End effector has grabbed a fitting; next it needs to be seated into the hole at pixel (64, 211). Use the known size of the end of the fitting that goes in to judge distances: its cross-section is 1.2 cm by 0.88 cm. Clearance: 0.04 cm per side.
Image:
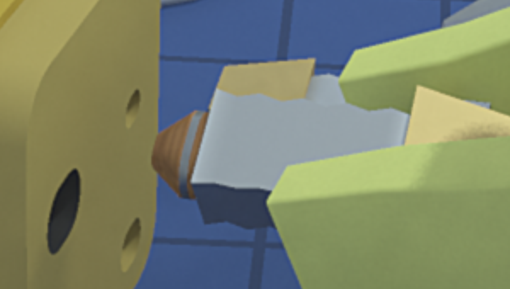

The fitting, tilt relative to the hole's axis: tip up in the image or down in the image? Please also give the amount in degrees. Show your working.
Tip at (156, 150)
10 mm back along its center line: (231, 159)
If it were straight, that would be at (231, 162)
The difference has a component of 3.1 px up in the image
At about 7.69 px/mm, that's 3.1 / 7.69 = 0.4 mm
Its back end leans asin(0.4 / 10) = 2° that way, so its tip points down in the image
So: Down, 2 degrees

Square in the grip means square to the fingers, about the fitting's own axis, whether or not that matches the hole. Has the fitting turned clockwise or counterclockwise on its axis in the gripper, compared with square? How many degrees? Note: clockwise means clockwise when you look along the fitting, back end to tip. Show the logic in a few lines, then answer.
Across its tip, its midline runs from (152, 166) to (161, 134)
Square in the fingers, that would run from (151, 160) to (162, 141)
So it's rolled about 28° counterclockwise
So: Counterclockwise, 28 degrees

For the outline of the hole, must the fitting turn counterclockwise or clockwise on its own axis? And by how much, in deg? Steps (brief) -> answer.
Across its tip, its midline runs from (152, 166) to (161, 134)
Matched to the hole, that would run from (151, 160) to (162, 141)
So it's rolled about 30° counterclockwise
So: Clockwise, 30 degrees

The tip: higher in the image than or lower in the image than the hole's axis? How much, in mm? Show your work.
Tip at (156, 150), hole at (64, 211)
Gap along the axis ≈ 9.6 mm
Pushed straight in, it lands at (86, 139)
Its miss has a component of 74.1 px up in the image
Scale that way ≈ 7.74 px/mm
Offset = 74.1 / 7.74 = 9.6 mm
So: Higher, 9.6 mm

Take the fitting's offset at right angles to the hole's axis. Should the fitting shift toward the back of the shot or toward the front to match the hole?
Toward the front

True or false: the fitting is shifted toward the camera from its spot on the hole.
False

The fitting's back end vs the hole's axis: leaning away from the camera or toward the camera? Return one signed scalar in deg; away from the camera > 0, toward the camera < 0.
-1

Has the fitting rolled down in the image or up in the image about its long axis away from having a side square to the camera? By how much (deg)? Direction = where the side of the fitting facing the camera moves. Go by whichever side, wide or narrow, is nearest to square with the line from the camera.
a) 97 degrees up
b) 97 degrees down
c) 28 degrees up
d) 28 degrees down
c
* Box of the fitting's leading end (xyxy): [151, 132, 162, 168]
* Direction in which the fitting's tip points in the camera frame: [-0.99, -0.10, 0.08]
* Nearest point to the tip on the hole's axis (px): (136, 222)
